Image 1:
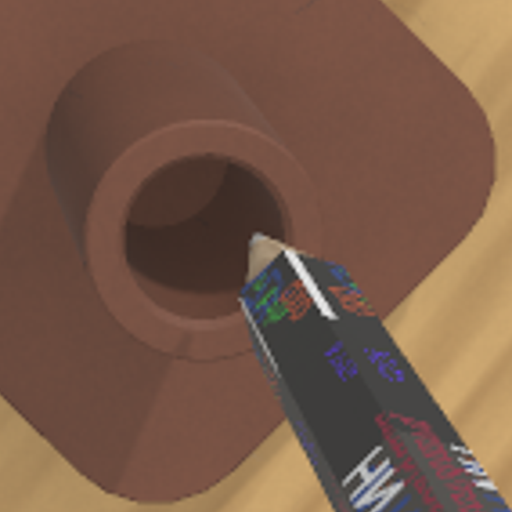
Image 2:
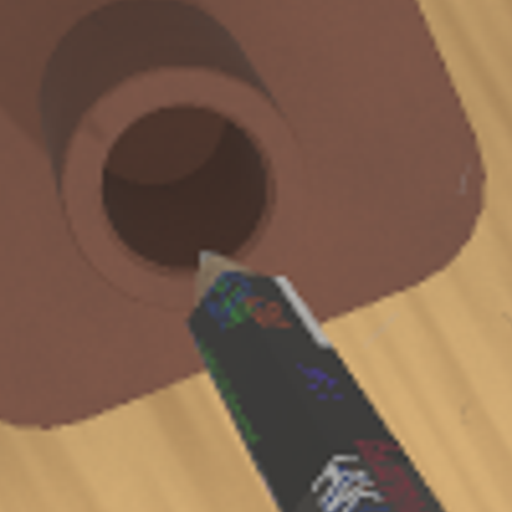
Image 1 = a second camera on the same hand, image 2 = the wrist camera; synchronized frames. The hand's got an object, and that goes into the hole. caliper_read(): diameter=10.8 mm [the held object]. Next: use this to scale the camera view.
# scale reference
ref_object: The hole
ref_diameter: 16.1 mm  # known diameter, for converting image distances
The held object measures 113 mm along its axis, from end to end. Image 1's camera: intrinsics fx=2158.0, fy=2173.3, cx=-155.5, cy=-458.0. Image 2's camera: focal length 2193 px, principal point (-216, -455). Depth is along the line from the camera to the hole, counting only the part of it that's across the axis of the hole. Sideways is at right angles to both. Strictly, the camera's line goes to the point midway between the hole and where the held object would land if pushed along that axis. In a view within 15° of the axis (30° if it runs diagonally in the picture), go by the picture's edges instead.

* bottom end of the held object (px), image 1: (257, 239)
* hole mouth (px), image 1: (205, 241)
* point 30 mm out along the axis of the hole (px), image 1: (278, 369)
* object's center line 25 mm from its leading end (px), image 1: (314, 335)
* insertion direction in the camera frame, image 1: [-0.04, -0.03, 1.00]
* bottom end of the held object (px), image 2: (205, 256)
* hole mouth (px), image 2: (185, 189)
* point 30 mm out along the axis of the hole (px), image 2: (234, 303)
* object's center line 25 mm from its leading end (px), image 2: (264, 355)
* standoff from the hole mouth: 6.6 mm
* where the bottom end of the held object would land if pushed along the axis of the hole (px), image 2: (196, 233)
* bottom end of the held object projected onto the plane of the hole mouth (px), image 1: (241, 215)
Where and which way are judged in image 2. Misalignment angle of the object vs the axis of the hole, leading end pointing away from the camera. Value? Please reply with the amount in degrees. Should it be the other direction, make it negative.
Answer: 0.2
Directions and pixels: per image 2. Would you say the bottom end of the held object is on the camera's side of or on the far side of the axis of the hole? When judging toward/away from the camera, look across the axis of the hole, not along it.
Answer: far side
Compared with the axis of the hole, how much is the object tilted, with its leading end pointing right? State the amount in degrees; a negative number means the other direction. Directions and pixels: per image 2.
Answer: -2.9
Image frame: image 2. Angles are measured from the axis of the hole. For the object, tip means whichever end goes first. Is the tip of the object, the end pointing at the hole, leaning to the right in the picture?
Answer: No
